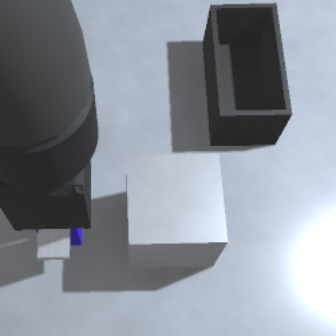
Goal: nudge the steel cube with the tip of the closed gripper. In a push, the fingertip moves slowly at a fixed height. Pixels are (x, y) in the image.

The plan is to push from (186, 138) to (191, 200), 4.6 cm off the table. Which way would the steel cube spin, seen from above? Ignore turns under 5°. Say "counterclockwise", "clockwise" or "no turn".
clockwise
